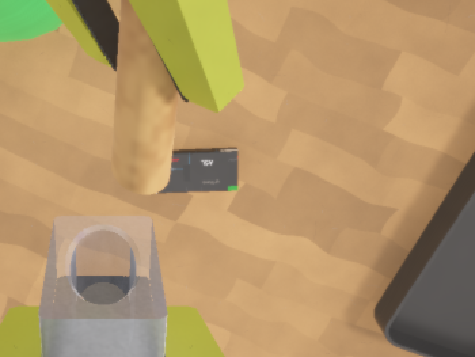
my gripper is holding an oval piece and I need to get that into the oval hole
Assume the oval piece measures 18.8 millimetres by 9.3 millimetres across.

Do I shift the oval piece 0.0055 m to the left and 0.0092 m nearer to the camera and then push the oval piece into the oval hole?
Not yet. Swing the oval piece's back end 3 degrees to the left, pivoting on its leading end. Then make that move, and push it straight in.

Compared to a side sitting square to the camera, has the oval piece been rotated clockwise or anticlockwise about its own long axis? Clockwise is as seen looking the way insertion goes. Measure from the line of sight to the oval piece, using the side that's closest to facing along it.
anticlockwise

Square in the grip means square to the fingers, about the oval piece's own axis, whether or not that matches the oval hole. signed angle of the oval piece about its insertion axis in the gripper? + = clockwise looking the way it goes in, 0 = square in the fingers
+31°

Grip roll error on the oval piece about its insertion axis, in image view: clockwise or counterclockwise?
clockwise

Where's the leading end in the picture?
[140, 167]

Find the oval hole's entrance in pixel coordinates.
[103, 260]

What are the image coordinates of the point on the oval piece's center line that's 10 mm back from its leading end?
[145, 107]

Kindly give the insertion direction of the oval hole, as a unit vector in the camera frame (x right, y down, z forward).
[0.00, 0.89, 0.45]

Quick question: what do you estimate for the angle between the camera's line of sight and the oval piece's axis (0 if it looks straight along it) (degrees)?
66

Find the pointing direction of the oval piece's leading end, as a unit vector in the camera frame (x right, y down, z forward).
[-0.05, 0.90, 0.44]

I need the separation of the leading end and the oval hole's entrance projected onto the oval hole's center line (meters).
0.0115

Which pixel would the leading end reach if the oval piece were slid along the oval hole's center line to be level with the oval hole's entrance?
[137, 229]

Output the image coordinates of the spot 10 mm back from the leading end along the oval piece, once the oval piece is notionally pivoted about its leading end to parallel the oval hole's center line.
[142, 107]

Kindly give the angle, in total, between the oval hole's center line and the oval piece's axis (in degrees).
3
